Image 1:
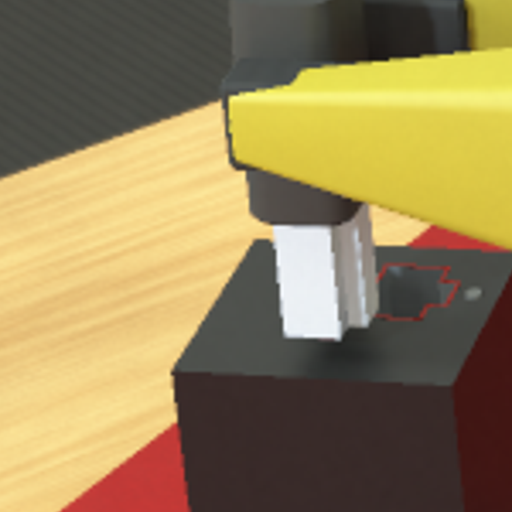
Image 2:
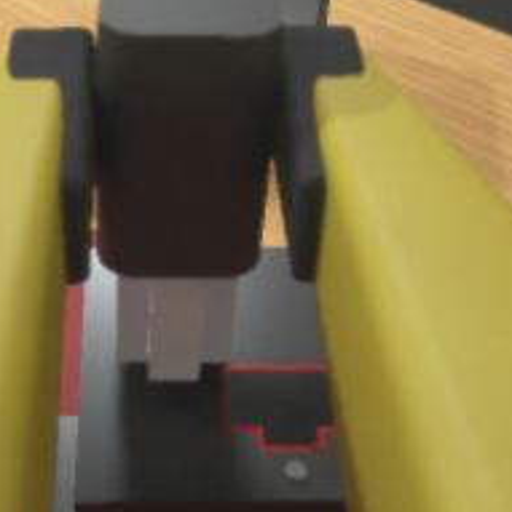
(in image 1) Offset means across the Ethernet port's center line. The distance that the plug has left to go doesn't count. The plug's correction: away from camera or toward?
Away from the camera.

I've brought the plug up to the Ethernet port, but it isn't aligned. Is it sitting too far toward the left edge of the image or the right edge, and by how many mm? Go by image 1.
The left edge, 9.0 mm
